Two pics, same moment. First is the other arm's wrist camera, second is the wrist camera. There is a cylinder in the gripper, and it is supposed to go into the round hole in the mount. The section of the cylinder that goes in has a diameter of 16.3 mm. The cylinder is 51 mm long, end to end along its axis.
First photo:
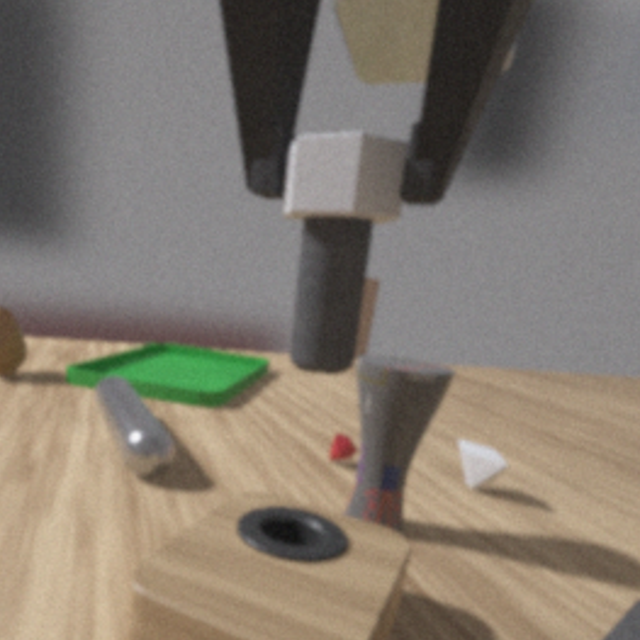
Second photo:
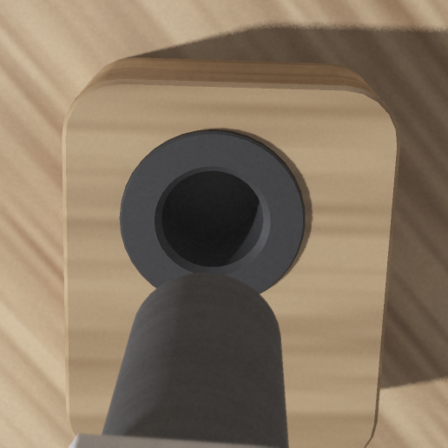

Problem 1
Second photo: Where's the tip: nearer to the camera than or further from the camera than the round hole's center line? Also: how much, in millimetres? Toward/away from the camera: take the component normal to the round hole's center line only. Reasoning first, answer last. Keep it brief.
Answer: The second photo: tip at (206, 332), round hole at (212, 222)
The first photo: tip at (320, 369), round hole at (292, 529)
Let g be the gap along the axis, d the offset away from the second photo's camera, and s the offset to the right in the second photo
s ≈ -0.3 mm
In the second photo it looks 12.2 mm out along the axis: 0.35 g + 0.94 d = 12.2
In the first photo it looks 41.2 mm out along the axis: 0.9 g - 0.42 d - 0.13 s = 41.2
Solving: g = 44.1 mm, d = -3.5 mm
Answer: 3.5 mm nearer

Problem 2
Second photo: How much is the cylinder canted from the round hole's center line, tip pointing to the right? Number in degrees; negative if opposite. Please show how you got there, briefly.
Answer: Tip at (206, 332)
10 mm back along its center line: (201, 383)
If it were straight, that would be at (205, 382)
The difference has a component of 3.5 px to the left
At about 10.13 px/mm, that's 3.5 / 10.13 = 0.3 mm
Its rear end leans asin(0.3 / 10) = 2° that way, so its tip points to the right
Answer: +2

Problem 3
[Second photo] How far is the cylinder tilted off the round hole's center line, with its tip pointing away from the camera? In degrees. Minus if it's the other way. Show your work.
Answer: If it were straight, the cylinder would be seen about 28° from end-on
It's seen about 29° from end-on
Its rear end leans 29 - 28 = 1° further from the camera, so its tip points nearer to the camera
Answer: -1

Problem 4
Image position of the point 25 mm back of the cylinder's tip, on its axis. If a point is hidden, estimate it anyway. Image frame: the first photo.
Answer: (332, 266)

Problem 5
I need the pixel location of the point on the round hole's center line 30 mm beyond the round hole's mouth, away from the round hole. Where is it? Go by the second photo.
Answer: (210, 305)

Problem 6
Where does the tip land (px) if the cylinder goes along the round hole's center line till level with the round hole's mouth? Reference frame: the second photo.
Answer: (211, 200)

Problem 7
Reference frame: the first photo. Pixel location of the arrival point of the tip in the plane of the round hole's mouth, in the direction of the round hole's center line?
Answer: (295, 524)
